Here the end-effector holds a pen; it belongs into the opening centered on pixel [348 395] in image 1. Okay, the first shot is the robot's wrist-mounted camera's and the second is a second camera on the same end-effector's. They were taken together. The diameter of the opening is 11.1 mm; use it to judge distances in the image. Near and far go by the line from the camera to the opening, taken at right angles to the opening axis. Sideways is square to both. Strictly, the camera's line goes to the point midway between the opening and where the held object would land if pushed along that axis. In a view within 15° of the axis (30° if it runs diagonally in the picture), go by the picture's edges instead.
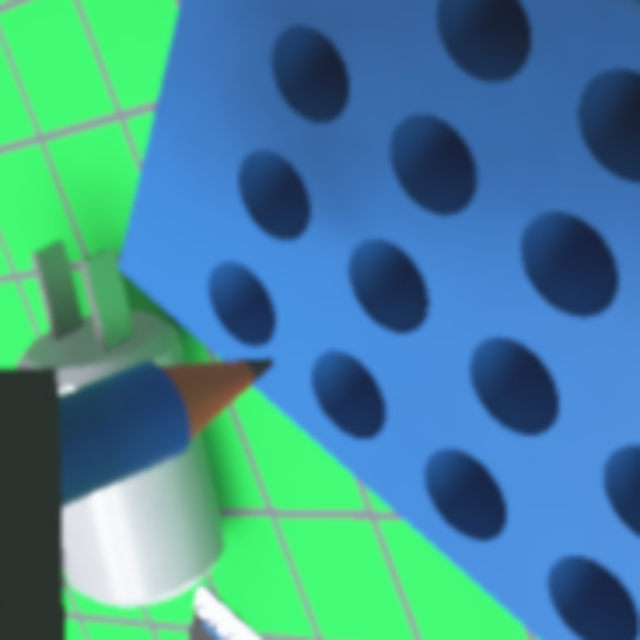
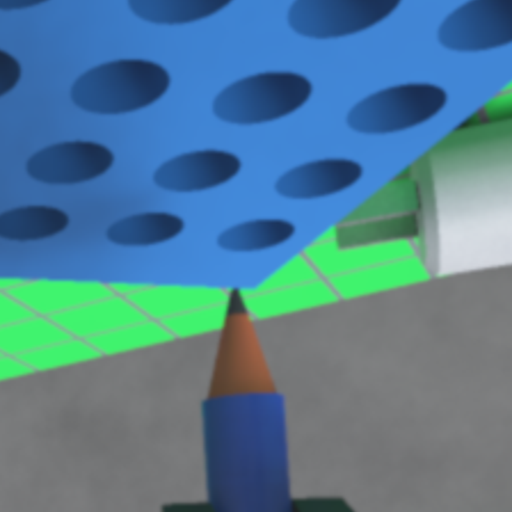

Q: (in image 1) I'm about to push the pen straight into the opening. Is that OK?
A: No. Swing the pen's back end 7 deg toward the bottom of the picture and 6 deg nearer to the camera, pivoting on its leading end. Move the pen 7.4 mm toward the bottom of the picture and 10.4 mm further from the camera. Then push it straight in.
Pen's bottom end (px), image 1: (270,362)
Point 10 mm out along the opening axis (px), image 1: (289,432)
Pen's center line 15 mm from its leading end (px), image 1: (154,411)
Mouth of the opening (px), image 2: (318,179)
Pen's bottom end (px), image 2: (234,289)
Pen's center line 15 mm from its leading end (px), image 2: (242,404)
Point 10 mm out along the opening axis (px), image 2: (327,249)
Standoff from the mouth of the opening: 15.2 mm
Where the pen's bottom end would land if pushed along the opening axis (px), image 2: (223,180)
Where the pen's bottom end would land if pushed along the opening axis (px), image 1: (363,306)
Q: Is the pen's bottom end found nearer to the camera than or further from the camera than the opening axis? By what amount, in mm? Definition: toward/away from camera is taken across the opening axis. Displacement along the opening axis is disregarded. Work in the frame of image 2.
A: Nearer, 4.8 mm
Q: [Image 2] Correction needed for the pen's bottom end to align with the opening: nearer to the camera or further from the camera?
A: Further
